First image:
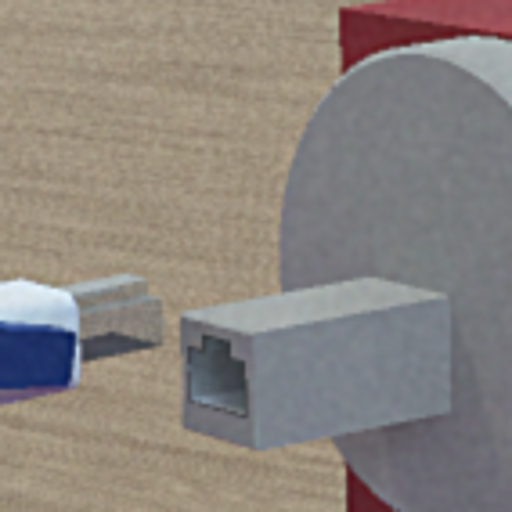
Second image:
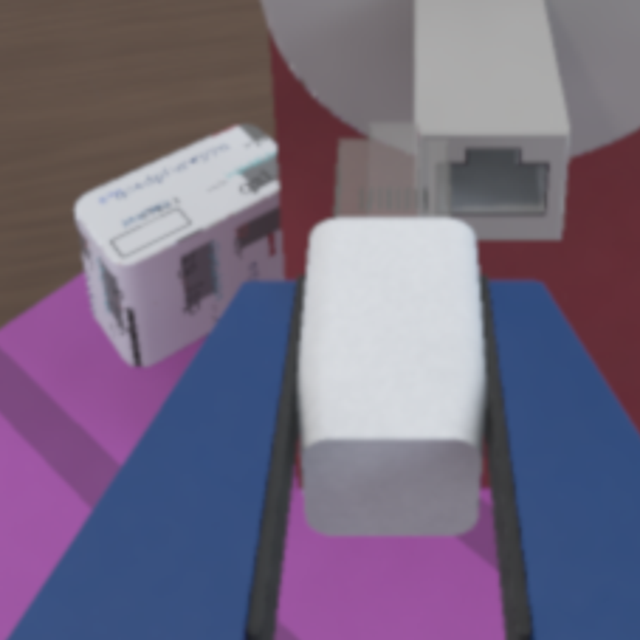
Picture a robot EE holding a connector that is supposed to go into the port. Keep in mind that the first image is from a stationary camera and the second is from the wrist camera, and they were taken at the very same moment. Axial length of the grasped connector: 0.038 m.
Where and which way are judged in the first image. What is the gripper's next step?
Move the connector 11.0 mm toward the bottom of the picture and 8.6 mm to the near side. Then guide it straight in.
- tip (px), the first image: (139, 315)
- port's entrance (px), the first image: (217, 381)
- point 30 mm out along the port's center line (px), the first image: (34, 417)
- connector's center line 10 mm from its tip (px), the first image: (79, 327)
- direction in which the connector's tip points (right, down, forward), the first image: [0.89, -0.19, 0.42]
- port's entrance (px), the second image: (491, 189)
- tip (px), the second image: (393, 160)
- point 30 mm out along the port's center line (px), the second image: (515, 415)
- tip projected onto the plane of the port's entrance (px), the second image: (393, 133)
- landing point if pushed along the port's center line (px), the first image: (166, 310)
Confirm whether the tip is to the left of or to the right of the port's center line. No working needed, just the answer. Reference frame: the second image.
left
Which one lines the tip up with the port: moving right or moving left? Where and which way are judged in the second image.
right
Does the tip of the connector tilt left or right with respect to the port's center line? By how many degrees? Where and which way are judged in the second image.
0.0°
